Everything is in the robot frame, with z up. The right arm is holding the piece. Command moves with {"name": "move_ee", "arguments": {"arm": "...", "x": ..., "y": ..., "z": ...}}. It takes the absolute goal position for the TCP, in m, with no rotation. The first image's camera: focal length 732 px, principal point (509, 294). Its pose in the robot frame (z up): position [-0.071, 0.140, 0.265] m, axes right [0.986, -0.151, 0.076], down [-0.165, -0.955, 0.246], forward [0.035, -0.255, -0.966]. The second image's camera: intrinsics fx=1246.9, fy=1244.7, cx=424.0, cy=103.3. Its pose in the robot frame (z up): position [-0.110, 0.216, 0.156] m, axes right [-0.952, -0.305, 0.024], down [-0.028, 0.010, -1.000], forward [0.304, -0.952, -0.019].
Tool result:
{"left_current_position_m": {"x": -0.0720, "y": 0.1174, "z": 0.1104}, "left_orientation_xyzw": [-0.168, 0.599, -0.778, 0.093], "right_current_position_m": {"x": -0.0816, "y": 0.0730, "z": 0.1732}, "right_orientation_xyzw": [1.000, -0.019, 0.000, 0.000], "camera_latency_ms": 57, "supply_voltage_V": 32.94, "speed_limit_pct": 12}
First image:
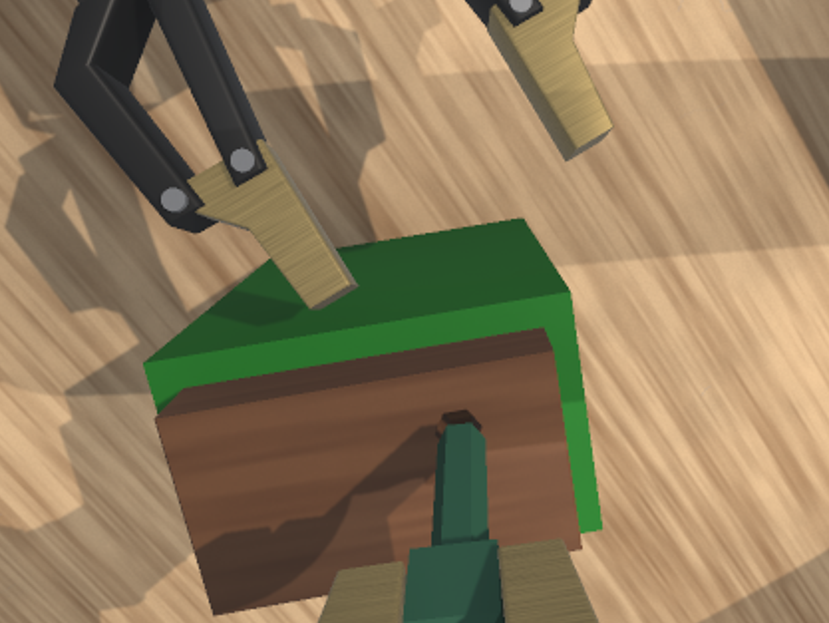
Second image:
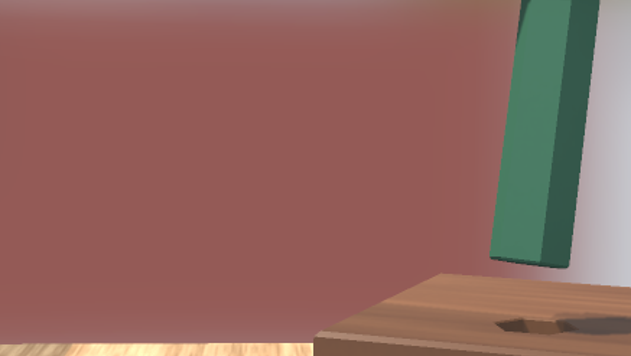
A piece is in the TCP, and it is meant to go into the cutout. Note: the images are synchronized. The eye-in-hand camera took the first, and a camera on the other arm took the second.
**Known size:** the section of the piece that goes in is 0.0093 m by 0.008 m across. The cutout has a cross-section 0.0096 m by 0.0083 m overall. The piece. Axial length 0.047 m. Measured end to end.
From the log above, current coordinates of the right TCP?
{"x": -0.0816, "y": 0.0730, "z": 0.1732}
